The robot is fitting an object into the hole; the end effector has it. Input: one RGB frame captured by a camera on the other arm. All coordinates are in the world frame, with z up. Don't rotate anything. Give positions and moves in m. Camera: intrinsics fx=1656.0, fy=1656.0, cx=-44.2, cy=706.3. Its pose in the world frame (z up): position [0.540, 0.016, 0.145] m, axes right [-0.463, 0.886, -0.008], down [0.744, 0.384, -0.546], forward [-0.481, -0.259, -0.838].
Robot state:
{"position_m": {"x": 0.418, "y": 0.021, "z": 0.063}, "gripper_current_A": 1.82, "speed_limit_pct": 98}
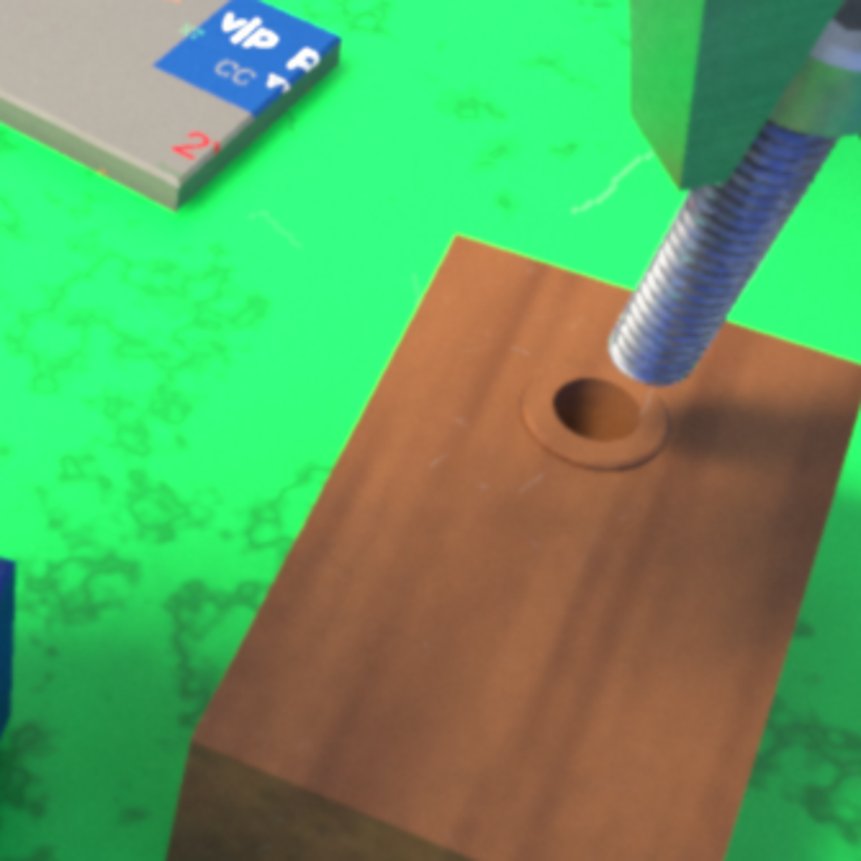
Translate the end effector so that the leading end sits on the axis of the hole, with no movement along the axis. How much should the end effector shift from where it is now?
{"x": -0.002, "y": -0.002, "z": 0.000}
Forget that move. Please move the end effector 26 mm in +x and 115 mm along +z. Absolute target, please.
{"x": 0.444, "y": 0.021, "z": 0.178}
